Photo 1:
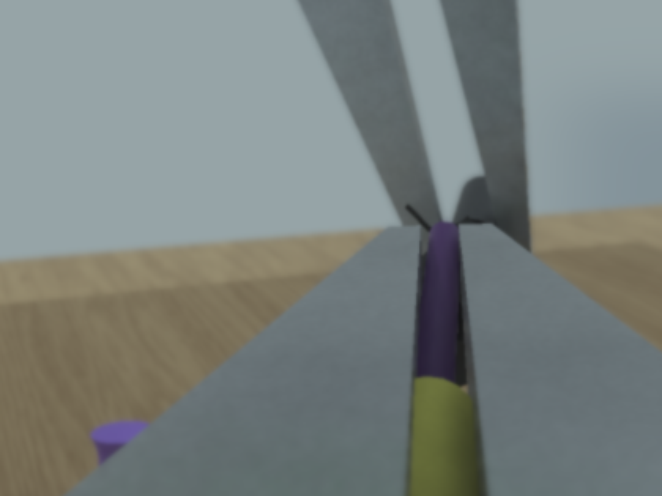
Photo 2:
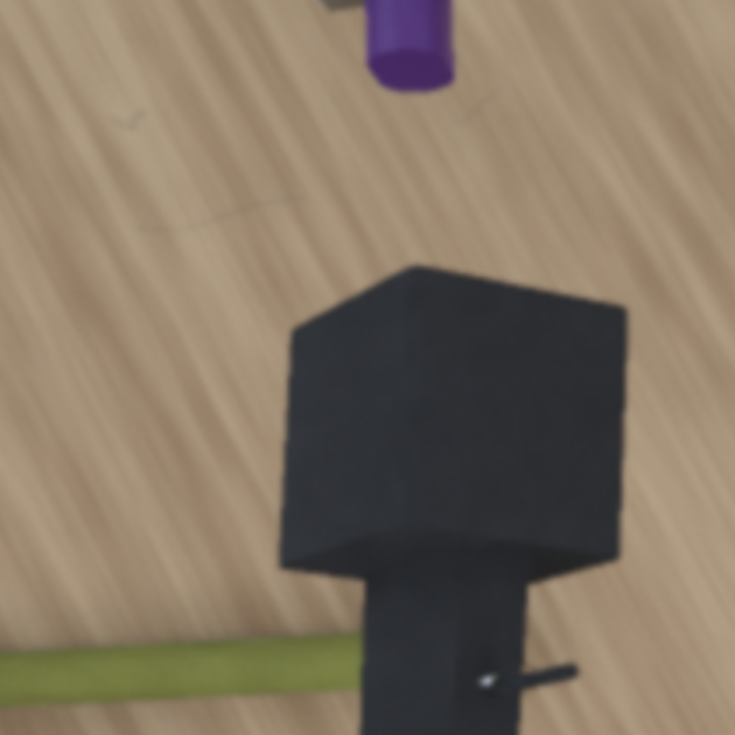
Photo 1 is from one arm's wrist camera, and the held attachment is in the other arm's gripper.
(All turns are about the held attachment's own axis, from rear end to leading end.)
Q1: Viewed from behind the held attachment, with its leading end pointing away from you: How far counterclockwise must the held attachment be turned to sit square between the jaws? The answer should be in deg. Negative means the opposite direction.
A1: 28
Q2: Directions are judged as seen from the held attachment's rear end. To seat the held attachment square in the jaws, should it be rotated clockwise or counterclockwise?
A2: counterclockwise
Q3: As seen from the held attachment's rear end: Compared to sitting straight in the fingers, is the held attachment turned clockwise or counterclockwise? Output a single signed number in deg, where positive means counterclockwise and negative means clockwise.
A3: -28
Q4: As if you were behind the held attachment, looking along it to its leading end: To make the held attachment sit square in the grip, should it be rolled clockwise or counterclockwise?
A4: counterclockwise
